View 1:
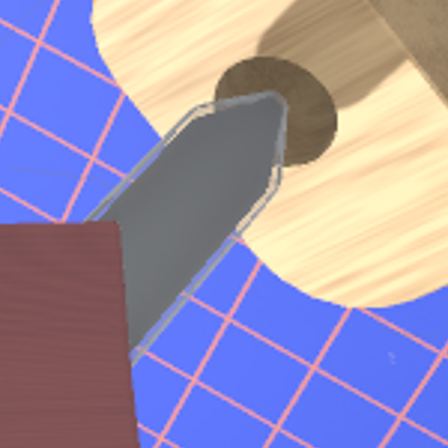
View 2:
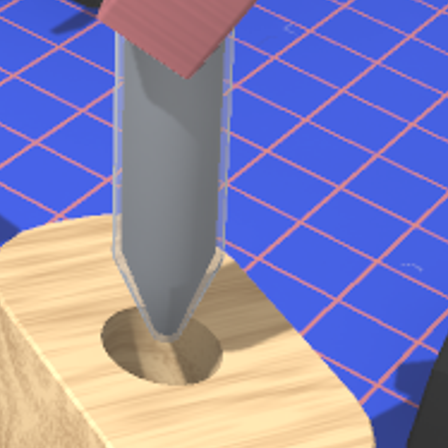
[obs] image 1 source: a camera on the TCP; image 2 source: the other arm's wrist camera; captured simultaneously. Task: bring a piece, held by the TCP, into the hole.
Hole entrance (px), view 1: [274, 112]

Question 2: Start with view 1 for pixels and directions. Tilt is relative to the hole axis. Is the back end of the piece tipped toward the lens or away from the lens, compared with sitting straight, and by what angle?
Away from the lens, 3.8°

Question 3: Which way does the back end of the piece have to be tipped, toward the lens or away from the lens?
Toward the lens
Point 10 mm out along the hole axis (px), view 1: [248, 166]

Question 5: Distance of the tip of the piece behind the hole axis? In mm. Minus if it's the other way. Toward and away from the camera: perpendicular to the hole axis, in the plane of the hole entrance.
-1.3

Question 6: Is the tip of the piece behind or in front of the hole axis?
In front
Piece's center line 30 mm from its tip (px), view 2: [173, 89]

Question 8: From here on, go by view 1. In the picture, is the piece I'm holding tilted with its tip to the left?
No

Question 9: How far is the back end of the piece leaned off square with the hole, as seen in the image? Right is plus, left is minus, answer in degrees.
-9.6°
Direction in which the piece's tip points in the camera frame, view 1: [0.53, -0.36, 0.76]
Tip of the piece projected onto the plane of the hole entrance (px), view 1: [275, 101]
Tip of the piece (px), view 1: [274, 103]
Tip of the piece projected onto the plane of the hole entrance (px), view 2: [164, 337]
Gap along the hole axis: 0.4 mm
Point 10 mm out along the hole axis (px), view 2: [181, 269]
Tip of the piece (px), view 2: [165, 334]
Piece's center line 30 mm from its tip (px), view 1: [130, 265]
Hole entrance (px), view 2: [162, 345]
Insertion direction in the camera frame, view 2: [-0.19, 0.83, 0.52]
